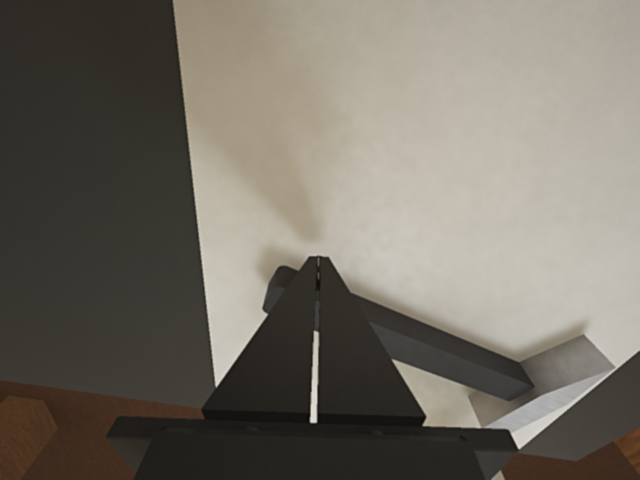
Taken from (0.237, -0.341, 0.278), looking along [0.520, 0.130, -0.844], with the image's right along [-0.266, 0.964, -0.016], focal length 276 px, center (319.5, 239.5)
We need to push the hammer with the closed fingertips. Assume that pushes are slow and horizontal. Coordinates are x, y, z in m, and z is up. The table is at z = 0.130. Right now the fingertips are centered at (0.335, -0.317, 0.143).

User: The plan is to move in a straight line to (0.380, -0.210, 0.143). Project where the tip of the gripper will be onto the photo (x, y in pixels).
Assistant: (442, 340)

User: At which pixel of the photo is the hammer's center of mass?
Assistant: (512, 387)

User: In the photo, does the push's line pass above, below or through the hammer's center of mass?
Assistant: Through it

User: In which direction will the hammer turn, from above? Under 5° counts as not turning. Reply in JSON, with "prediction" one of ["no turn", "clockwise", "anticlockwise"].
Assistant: {"prediction": "no turn"}
